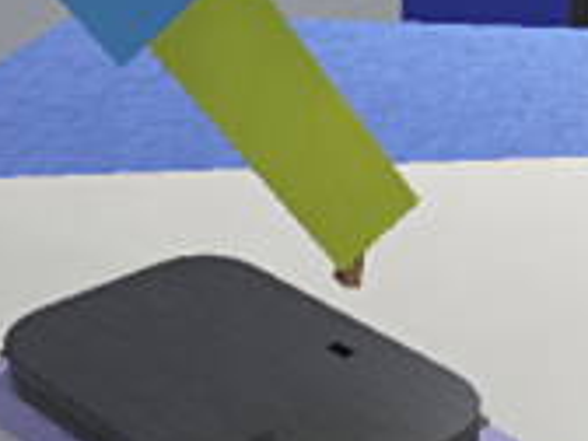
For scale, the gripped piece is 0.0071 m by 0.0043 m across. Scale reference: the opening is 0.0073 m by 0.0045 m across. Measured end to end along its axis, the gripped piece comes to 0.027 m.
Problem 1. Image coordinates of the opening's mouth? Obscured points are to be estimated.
(340, 349)
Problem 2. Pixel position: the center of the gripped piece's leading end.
(346, 282)
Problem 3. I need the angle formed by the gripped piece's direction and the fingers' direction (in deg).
46°
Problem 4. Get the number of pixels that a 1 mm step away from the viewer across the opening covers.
2.1
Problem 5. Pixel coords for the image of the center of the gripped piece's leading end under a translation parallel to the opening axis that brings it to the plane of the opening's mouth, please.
(347, 352)
